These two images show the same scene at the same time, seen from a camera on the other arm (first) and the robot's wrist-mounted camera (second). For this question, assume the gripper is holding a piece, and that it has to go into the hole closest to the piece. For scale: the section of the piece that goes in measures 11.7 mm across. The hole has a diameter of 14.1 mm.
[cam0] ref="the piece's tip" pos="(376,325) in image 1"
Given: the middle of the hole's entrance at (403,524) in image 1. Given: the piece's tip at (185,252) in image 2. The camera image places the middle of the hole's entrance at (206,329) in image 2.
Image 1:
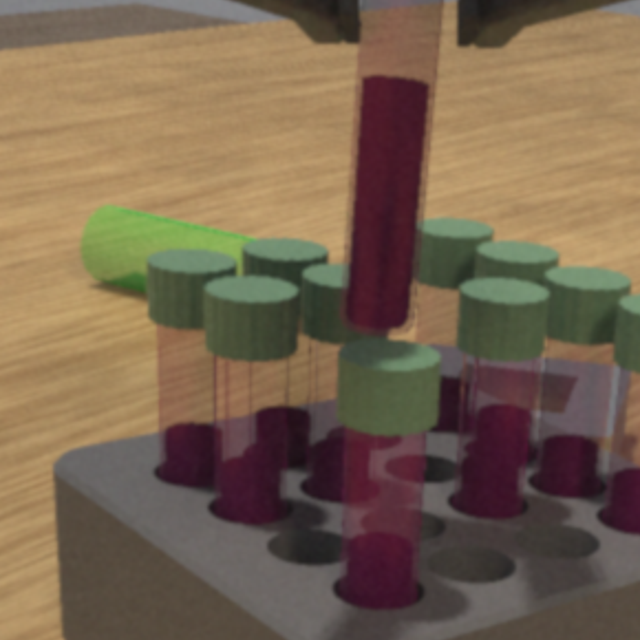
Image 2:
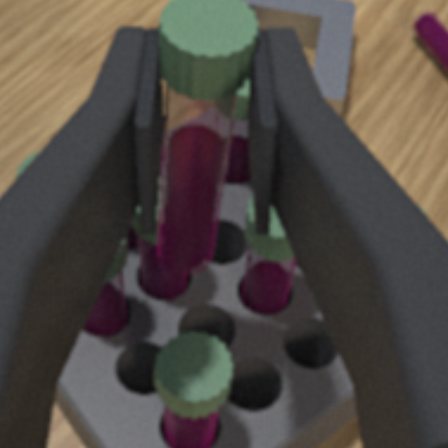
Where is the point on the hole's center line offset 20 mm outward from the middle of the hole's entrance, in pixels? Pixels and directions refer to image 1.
(409,408)
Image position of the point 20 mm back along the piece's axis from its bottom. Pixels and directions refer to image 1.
(386,196)
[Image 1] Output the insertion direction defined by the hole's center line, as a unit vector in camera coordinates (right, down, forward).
[-0.06, 0.87, 0.48]
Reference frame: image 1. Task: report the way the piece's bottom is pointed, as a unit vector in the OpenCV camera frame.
[-0.10, 0.87, 0.49]
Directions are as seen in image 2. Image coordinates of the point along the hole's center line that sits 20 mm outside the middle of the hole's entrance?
(210,290)
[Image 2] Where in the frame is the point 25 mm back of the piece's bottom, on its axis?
(192,184)
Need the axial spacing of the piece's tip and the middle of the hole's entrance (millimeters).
32.4
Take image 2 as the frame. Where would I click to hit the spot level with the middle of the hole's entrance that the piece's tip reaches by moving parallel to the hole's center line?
(183,320)
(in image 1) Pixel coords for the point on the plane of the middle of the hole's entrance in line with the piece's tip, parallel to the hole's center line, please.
(368,517)
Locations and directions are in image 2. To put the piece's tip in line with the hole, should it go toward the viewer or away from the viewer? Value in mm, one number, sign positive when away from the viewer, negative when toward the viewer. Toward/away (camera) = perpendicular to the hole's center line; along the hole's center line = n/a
-2.1
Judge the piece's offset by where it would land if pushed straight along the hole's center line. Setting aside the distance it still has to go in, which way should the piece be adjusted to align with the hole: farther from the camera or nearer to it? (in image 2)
Nearer
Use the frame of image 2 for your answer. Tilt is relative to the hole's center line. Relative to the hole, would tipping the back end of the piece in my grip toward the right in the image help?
No
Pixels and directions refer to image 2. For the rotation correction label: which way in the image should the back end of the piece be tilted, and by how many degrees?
Left, 2°
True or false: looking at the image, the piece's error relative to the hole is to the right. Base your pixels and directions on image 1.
False
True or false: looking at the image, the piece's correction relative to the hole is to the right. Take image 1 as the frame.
True
